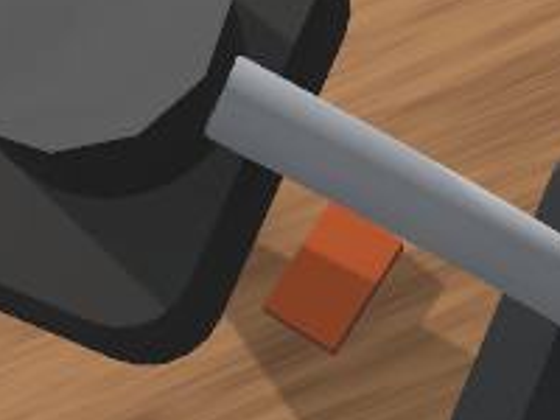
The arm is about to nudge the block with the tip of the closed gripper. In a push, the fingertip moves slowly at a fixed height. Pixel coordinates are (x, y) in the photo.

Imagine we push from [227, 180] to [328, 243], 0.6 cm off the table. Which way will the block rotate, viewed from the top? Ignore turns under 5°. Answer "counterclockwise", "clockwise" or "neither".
clockwise
